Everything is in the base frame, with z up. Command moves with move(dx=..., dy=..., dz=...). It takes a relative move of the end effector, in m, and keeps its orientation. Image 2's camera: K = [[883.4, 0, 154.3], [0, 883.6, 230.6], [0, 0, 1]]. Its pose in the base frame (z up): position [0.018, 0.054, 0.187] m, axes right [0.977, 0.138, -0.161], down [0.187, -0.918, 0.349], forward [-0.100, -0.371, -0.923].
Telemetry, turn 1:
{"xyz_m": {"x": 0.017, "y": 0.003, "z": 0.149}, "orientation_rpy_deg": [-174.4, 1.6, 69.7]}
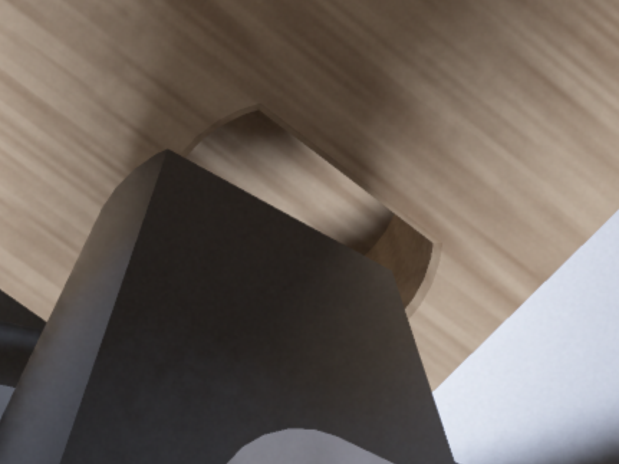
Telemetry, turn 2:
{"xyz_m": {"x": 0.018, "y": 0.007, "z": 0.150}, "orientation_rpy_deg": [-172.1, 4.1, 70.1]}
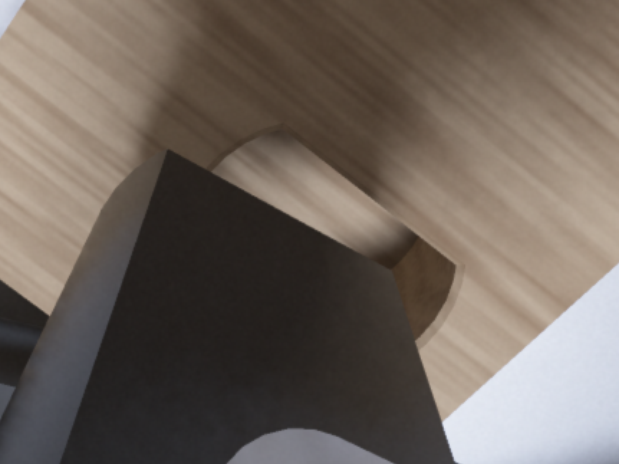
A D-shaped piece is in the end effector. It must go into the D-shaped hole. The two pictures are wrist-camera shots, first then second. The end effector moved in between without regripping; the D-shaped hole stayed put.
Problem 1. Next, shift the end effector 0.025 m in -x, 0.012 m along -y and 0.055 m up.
move(dx=-0.025, dy=-0.012, dz=0.055)
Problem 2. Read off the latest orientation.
[-172.1, 4.1, 70.1]
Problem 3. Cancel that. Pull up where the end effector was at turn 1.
{"x": 0.017, "y": 0.003, "z": 0.149}
